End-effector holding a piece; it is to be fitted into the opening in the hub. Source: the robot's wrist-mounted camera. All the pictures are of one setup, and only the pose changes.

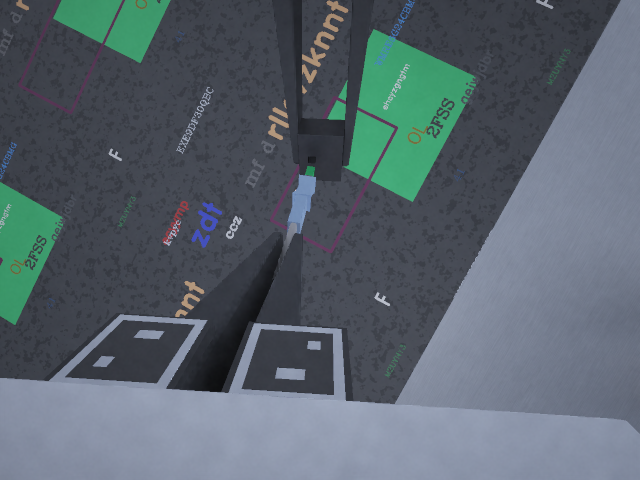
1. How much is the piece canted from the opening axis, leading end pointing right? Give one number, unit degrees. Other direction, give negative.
4
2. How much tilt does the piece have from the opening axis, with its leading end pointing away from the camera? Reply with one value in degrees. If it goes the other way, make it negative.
6
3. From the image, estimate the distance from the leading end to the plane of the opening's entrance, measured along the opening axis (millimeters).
5.2 mm

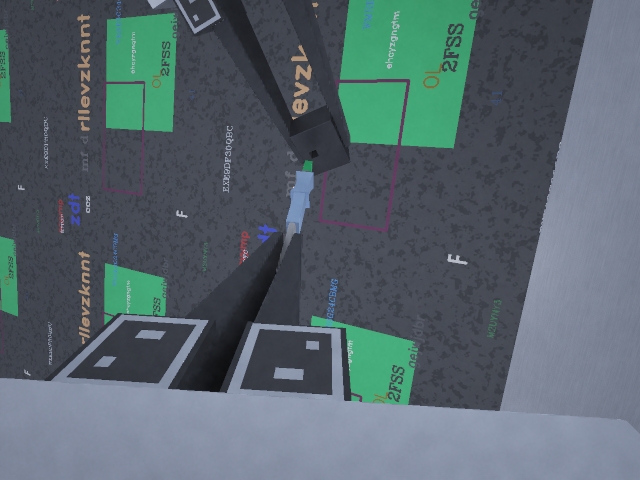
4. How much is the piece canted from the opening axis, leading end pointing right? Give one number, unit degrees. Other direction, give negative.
8
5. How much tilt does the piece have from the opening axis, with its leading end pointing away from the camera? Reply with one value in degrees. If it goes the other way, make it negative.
4
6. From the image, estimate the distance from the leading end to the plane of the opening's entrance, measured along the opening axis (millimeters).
10.3 mm

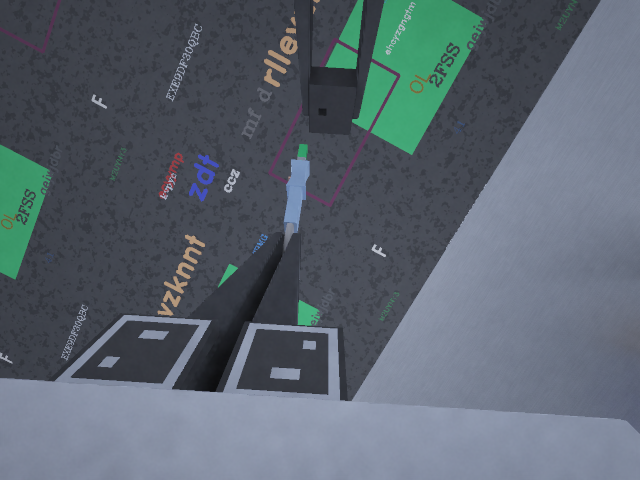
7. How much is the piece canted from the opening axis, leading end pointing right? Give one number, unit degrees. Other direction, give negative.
2
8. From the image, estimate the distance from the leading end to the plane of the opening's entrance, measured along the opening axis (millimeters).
26.1 mm

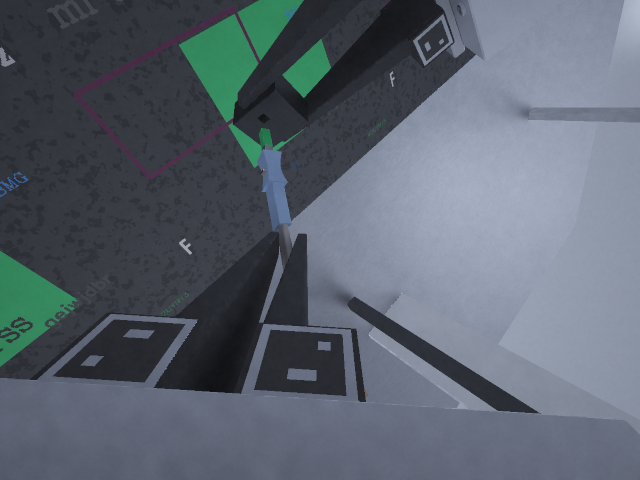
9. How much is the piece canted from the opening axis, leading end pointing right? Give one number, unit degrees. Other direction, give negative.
-10
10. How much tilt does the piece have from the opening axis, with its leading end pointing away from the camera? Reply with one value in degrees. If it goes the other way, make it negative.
-8
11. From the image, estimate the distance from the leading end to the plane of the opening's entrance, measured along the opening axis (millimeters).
11.3 mm
